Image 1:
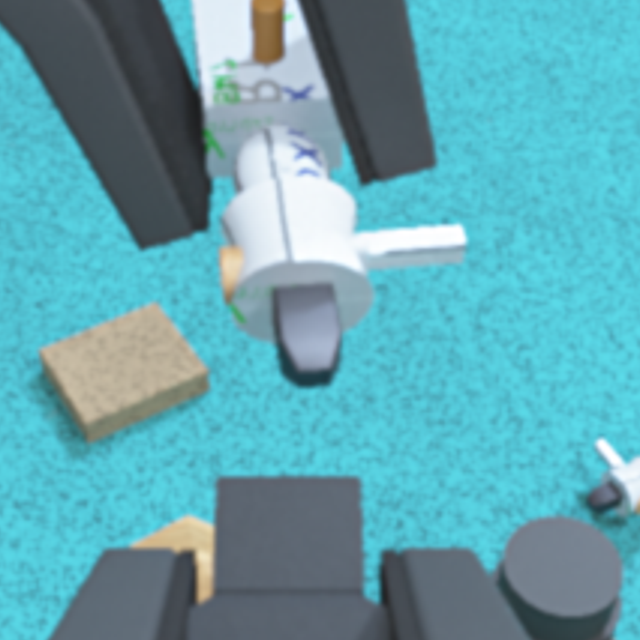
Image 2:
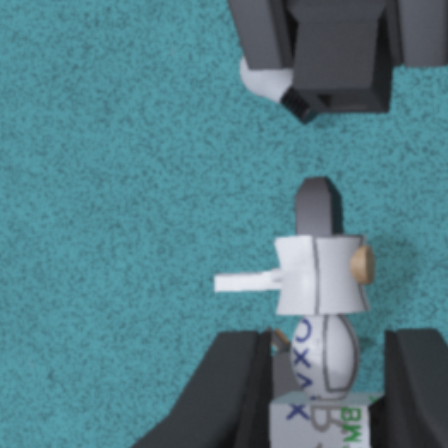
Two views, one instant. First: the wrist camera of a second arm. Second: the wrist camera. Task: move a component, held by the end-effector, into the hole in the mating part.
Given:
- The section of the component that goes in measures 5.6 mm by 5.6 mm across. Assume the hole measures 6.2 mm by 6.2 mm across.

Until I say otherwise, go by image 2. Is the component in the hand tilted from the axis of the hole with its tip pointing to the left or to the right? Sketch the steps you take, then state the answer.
Tip at [317, 177]
30 mm back along its center line: [327, 391]
If it were straight, that would be at [293, 392]
The difference has a component of 33.0 px to the right
At about 7.31 px/mm, that's 33.0 / 7.31 = 4.5 mm
Its tail end leans asin(4.5 / 30) = 9° that way, so its tip points to the left
So: left
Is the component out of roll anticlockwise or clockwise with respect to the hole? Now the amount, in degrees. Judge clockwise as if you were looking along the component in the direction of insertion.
anticlockwise, 1 degree
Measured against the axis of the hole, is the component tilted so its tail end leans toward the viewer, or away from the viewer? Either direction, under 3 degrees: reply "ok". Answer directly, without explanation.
away
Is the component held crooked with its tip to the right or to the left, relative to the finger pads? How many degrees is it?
left, 1 degree
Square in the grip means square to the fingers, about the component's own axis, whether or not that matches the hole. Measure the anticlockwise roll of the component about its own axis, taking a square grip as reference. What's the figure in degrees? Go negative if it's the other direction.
18
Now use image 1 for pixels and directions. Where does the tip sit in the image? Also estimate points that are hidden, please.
[314, 378]
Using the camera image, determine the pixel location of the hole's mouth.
[288, 502]
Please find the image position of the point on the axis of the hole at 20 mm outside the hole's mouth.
[288, 300]
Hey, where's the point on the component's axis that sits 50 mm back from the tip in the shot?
[257, 23]
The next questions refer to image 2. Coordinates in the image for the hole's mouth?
[341, 101]
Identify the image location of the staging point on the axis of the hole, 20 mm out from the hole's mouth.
[327, 236]
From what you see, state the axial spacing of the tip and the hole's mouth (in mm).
11.6 mm
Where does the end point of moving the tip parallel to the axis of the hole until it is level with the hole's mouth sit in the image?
[326, 101]
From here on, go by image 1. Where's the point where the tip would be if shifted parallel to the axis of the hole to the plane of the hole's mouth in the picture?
[315, 500]
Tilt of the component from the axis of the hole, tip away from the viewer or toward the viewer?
toward
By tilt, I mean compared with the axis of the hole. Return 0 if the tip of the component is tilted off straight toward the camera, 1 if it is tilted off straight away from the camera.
0
